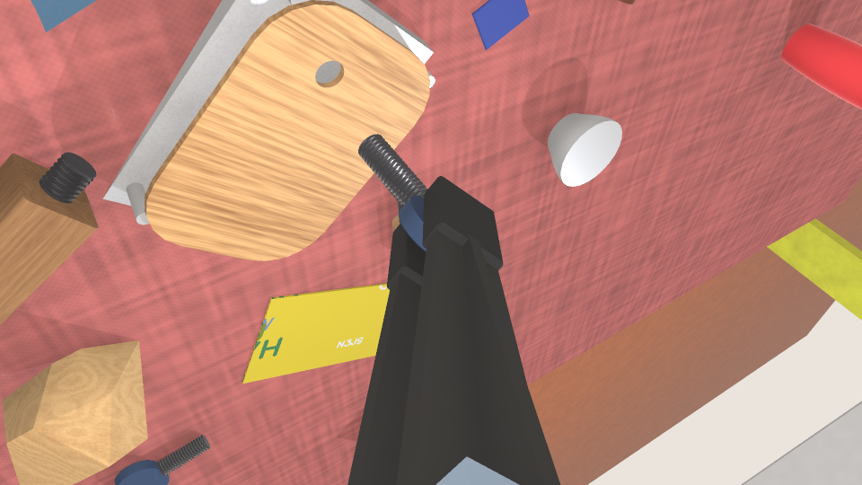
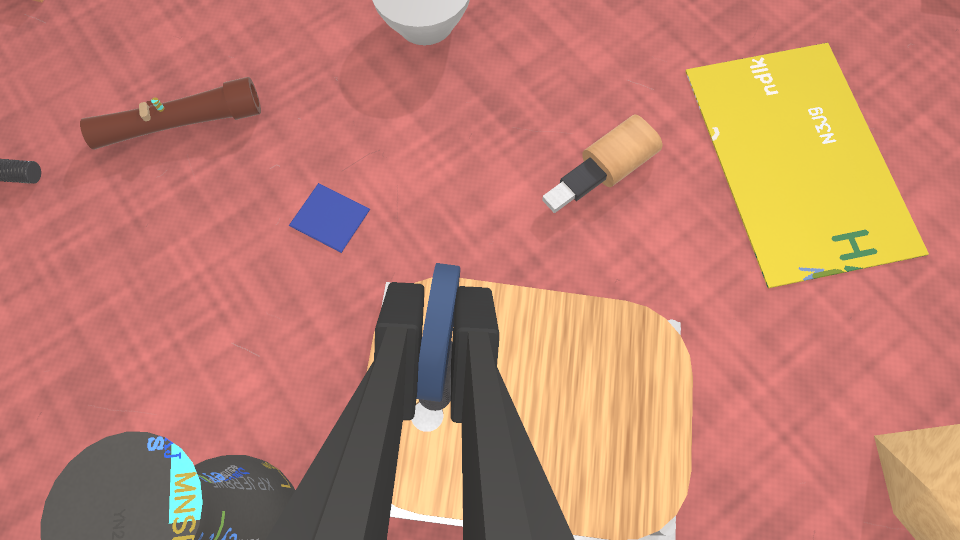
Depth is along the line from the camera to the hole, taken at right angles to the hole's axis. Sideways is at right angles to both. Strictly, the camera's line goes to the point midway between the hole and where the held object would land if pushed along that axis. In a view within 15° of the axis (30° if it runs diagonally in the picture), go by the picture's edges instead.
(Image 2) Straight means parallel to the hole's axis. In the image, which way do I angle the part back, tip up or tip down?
Tip up
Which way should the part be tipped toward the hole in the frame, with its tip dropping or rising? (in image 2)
rising
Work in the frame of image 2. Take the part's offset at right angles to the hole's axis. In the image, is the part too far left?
No
